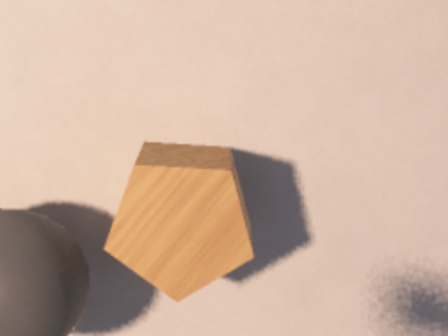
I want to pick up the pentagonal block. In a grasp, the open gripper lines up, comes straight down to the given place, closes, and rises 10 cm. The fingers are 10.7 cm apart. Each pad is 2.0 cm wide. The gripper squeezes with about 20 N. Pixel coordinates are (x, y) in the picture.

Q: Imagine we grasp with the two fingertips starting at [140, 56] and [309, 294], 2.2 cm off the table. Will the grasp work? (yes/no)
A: yes
